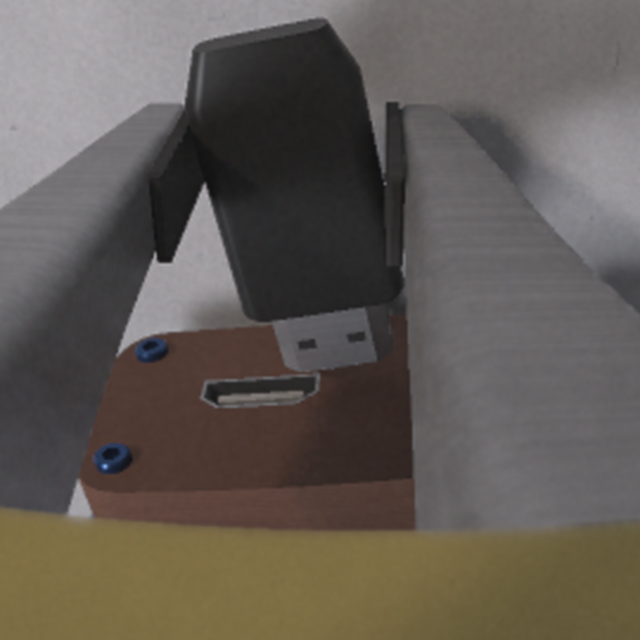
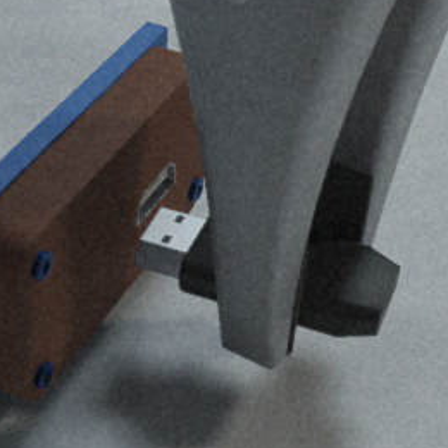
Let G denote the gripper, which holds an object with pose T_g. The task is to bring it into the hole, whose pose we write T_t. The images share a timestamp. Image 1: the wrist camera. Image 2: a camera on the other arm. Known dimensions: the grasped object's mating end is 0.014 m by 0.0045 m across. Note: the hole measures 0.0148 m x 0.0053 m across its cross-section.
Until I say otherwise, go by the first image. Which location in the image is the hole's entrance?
(259, 391)
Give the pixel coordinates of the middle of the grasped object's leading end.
(339, 358)
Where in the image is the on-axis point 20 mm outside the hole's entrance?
(230, 258)
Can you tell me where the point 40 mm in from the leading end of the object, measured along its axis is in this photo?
(264, 57)
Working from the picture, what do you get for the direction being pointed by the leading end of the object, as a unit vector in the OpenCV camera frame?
[0.19, 0.91, 0.37]
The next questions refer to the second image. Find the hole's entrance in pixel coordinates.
(156, 190)
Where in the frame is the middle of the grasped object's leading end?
(149, 232)
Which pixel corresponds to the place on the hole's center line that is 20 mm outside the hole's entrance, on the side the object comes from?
(258, 224)
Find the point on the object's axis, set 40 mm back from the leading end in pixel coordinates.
(373, 296)
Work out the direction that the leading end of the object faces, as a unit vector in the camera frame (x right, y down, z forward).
[-0.92, -0.27, 0.28]
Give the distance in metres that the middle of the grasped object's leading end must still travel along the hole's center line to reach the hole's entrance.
0.004 m
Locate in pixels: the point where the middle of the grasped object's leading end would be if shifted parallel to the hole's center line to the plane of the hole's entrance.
(128, 225)
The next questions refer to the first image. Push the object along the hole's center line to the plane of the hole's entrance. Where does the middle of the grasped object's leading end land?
(343, 383)
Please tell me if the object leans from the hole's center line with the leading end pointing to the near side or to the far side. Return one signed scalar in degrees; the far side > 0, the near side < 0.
-0.9
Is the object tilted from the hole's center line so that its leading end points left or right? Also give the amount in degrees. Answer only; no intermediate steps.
right, 4.5 degrees
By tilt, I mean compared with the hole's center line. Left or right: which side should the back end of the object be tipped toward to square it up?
Right
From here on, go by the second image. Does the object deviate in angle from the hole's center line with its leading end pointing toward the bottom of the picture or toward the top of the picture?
down
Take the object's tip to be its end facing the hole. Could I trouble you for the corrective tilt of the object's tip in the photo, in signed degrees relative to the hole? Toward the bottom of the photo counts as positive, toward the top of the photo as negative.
-2.9°
